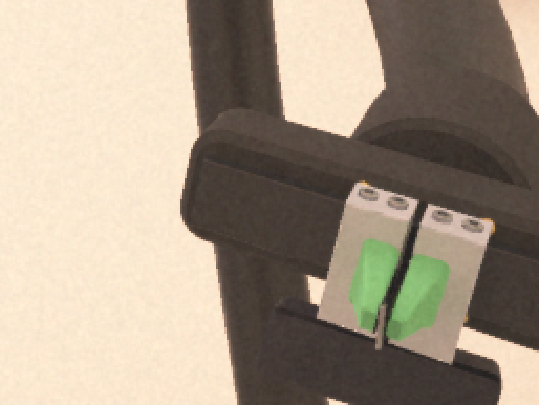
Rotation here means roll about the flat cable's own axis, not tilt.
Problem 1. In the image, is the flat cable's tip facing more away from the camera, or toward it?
Toward
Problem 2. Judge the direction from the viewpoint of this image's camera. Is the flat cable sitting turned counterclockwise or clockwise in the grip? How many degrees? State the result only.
10° counterclockwise
